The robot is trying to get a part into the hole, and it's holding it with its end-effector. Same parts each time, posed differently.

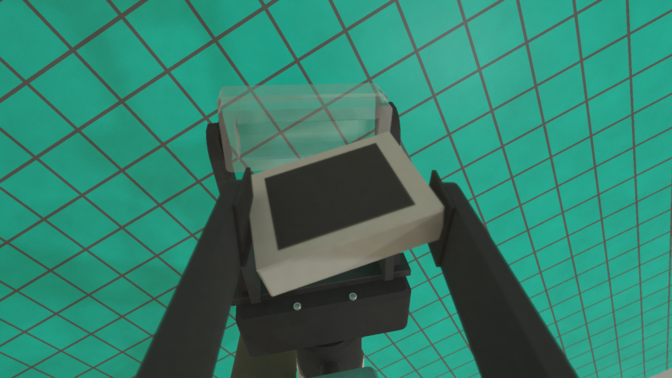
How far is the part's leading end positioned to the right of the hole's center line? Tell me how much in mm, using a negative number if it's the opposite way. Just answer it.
2.0

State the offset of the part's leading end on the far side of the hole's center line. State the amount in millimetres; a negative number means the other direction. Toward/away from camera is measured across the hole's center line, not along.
4.2

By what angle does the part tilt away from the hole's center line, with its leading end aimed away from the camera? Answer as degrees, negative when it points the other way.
-7

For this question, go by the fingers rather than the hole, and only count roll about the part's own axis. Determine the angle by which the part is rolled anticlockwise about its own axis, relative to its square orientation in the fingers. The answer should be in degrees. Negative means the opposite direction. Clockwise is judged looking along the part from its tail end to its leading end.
13
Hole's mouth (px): (308, 139)
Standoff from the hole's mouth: 16.5 mm

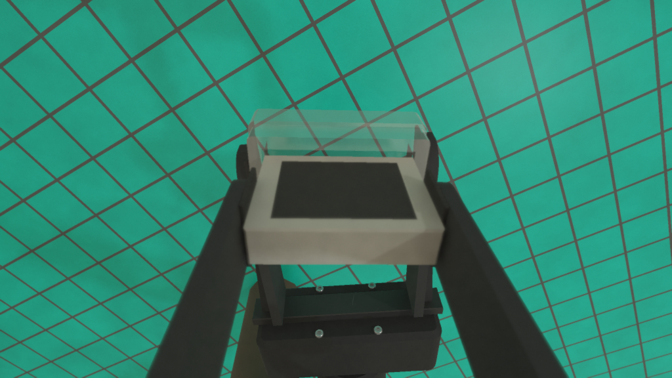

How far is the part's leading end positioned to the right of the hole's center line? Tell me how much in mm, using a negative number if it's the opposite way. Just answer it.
0.1

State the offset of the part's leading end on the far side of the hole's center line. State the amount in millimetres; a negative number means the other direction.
-0.3

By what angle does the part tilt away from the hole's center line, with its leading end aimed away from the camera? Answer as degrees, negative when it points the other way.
0

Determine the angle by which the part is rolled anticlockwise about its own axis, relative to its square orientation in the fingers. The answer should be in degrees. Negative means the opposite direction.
0
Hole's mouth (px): (338, 169)
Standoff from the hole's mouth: 1.9 mm
